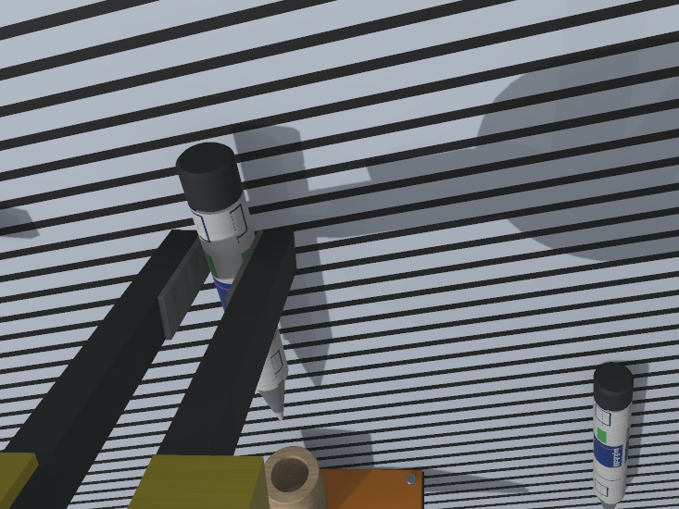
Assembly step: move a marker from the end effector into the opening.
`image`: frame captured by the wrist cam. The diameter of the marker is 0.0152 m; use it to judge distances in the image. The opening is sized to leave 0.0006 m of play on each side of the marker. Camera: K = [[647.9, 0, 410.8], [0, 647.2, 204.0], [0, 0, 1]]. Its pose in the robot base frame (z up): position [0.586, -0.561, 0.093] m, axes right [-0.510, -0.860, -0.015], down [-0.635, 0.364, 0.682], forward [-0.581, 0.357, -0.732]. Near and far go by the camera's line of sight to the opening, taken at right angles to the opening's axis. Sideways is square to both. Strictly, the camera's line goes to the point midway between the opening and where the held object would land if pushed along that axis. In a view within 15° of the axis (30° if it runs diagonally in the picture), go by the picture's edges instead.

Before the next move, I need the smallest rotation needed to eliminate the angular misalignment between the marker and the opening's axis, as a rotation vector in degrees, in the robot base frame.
[0, 0, 0]
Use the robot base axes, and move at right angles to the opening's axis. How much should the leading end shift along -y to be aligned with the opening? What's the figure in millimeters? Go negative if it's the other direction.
-0.6
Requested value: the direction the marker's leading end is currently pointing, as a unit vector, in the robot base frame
[-0.87, 0.50, 0.00]
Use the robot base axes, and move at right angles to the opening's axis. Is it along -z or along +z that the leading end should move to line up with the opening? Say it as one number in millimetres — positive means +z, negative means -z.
+6.0
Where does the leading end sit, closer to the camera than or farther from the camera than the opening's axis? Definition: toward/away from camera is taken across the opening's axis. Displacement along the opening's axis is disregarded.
farther
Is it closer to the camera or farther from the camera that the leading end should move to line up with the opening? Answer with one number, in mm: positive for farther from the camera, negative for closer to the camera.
-5.2
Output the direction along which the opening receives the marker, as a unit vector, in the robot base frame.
[-0.87, 0.50, 0.00]
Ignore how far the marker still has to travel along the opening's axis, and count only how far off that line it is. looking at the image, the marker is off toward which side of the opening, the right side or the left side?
the right side
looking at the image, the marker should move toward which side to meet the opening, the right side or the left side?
the left side
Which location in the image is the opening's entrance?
(289, 473)
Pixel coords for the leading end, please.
(281, 418)
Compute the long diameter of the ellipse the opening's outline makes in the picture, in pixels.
40 px
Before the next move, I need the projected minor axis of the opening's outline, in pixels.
34 px
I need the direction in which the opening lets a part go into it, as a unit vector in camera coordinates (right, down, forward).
[0.01, 0.73, 0.68]
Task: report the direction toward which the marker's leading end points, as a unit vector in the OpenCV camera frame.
[0.01, 0.73, 0.68]
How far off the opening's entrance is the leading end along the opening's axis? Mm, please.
36.4 mm
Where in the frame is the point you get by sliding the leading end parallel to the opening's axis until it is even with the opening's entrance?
(293, 460)
